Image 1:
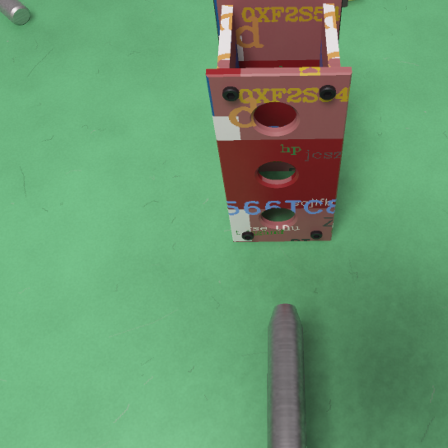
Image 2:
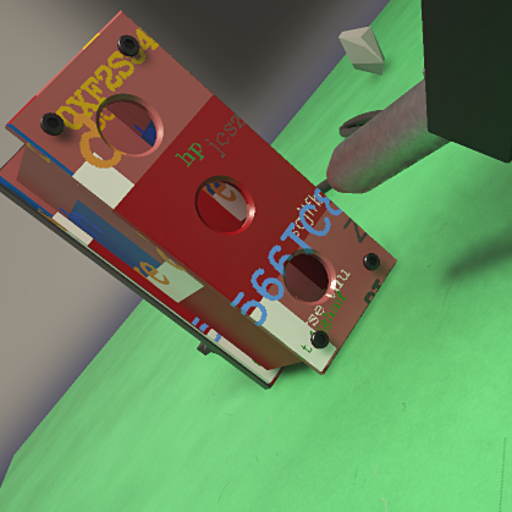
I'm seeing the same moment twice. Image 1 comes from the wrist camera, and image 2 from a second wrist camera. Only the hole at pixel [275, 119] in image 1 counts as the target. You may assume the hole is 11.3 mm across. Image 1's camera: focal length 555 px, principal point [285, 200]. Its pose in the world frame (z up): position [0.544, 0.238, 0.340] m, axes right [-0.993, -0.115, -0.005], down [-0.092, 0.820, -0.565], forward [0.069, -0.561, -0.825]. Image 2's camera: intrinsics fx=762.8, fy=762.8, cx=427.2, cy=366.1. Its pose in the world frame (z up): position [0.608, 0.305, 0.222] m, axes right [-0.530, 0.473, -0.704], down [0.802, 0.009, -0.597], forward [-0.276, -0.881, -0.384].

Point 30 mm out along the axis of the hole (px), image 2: [168, 60]
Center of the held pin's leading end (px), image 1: [284, 307]
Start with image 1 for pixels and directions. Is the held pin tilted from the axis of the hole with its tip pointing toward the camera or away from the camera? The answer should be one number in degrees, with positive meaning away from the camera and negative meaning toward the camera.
0
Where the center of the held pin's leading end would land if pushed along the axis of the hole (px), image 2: [265, 229]
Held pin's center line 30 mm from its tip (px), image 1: [286, 425]
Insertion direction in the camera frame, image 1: [-0.02, -0.82, 0.57]
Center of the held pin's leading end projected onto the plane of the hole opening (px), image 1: [283, 193]
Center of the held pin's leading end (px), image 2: [341, 176]
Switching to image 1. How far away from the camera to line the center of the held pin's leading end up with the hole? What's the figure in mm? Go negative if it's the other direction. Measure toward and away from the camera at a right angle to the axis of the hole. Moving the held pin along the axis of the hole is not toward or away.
-33.2
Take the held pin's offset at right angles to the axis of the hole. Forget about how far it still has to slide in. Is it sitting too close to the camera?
No
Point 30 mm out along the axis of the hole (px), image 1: [275, 217]
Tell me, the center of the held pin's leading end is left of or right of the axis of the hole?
Right
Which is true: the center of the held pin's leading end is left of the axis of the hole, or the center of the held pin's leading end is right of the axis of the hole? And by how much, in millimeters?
Right, 2.0 mm
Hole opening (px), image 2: [130, 125]
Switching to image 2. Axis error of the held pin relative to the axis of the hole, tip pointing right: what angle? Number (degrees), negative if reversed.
0
